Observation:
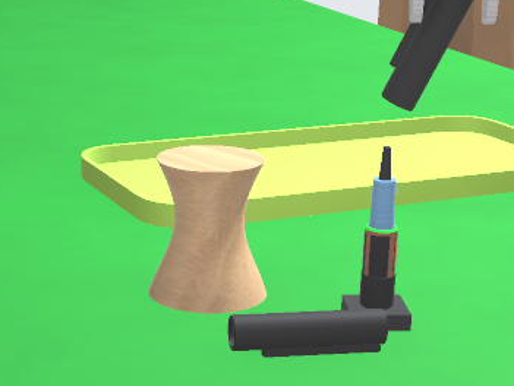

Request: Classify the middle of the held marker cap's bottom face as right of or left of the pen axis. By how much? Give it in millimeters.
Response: 2 mm right
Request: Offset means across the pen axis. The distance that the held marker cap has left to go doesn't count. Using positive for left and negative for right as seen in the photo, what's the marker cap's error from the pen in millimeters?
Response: -2 mm
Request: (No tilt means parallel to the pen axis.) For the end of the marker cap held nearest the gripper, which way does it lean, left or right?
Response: right
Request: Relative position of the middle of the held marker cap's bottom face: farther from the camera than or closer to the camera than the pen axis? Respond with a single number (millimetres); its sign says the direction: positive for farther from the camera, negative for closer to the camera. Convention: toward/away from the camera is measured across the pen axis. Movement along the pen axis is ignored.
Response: -1
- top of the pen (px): [387, 147]
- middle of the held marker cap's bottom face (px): [396, 102]
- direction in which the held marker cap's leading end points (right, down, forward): [-0.42, 0.83, 0.36]
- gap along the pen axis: 15 mm
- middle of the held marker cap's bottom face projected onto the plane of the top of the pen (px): [393, 148]
